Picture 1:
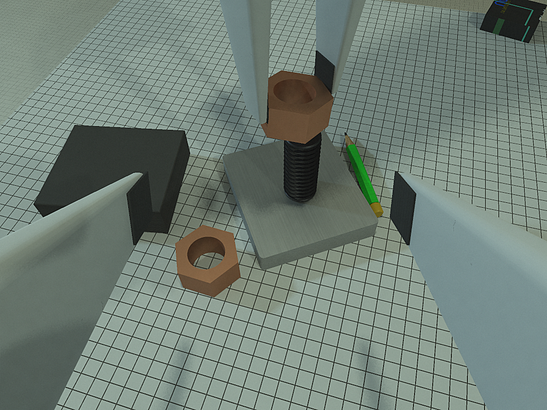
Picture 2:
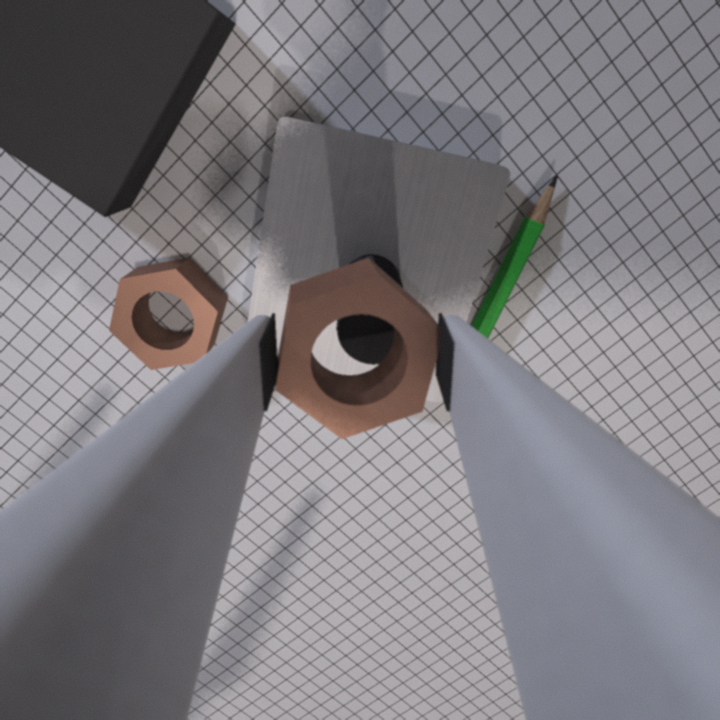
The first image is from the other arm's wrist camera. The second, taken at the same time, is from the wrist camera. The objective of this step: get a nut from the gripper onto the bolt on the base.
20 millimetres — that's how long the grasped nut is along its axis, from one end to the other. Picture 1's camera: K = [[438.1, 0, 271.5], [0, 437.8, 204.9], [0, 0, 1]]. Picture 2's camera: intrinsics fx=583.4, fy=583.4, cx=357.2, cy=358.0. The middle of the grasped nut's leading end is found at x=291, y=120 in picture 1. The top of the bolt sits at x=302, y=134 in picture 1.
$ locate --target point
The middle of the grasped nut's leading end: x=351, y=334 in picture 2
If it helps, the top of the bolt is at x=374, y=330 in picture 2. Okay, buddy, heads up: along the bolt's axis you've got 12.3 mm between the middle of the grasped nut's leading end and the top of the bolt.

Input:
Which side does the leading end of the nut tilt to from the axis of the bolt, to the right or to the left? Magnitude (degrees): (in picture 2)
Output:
6.3° left
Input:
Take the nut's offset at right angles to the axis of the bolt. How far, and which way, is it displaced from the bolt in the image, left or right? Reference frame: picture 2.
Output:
7 mm left
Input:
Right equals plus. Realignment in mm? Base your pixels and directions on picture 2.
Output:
7 mm
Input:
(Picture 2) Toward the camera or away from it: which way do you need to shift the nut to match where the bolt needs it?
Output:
Away
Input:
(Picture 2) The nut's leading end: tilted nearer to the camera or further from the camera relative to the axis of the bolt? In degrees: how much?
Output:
1.1° further
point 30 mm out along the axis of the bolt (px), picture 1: x=305, y=95
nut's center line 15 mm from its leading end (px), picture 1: x=293, y=99
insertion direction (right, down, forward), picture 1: [0.02, 0.60, 0.80]
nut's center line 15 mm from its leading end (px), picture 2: x=357, y=353
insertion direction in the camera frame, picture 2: [0.00, -0.38, 0.92]
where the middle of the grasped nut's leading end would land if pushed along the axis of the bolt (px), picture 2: x=351, y=320
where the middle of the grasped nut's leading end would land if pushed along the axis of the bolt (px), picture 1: x=290, y=135
